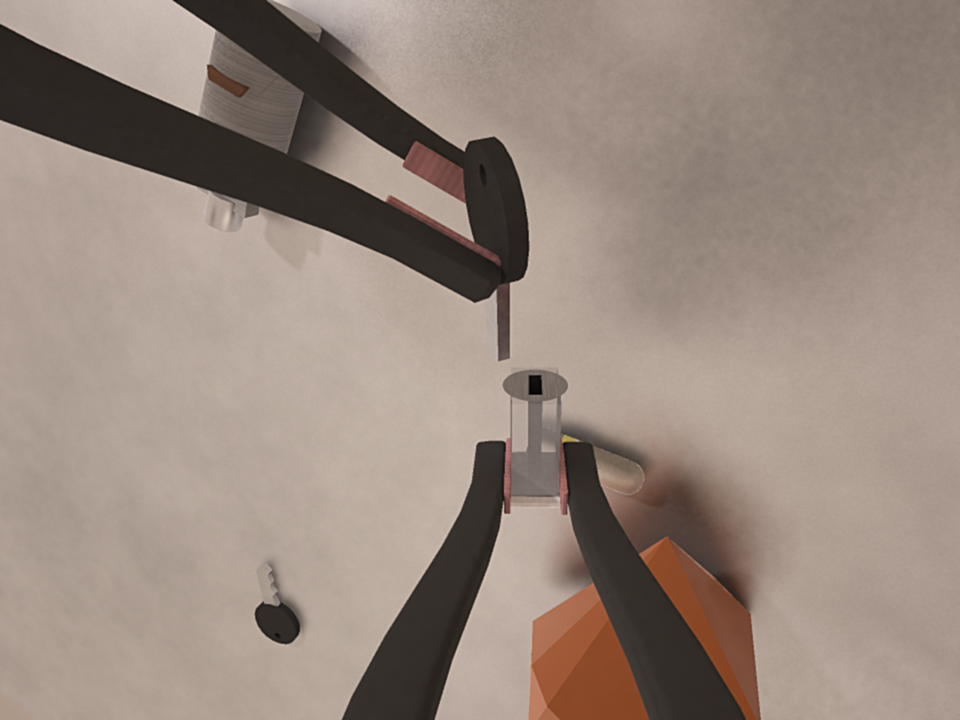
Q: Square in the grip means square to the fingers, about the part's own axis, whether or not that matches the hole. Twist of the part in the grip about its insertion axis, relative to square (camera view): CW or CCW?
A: CCW
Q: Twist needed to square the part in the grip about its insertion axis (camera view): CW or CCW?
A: CW
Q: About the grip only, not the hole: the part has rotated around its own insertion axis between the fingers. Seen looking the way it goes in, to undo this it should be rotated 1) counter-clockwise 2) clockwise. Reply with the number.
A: 2
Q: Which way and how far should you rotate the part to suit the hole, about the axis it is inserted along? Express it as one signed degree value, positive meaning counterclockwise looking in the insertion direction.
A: -20.9°
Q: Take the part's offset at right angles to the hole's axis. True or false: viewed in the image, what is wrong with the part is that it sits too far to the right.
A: False
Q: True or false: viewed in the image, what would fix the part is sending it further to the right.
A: True
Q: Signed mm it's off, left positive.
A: 8.3 mm
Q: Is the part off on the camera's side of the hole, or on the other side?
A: the camera's side
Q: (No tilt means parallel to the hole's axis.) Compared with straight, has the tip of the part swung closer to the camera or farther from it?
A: farther
